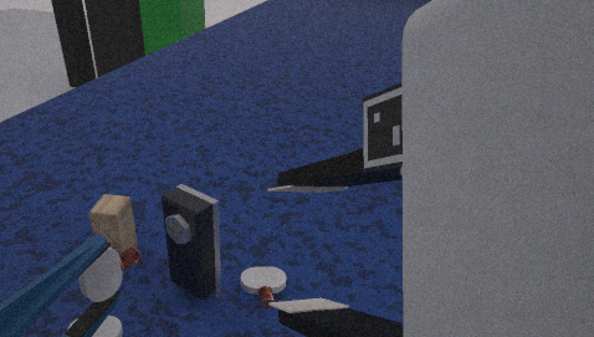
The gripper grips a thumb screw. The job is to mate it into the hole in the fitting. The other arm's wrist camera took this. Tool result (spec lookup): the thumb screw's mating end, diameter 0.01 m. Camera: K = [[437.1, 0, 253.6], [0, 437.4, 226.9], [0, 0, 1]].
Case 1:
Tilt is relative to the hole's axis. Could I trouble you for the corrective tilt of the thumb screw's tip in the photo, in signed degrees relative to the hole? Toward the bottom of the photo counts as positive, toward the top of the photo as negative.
-2°
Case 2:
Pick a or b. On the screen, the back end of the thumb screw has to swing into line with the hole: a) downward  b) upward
a
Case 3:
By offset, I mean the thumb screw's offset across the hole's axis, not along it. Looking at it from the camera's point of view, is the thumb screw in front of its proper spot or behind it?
behind
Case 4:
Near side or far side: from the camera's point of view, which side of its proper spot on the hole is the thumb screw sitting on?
Far side
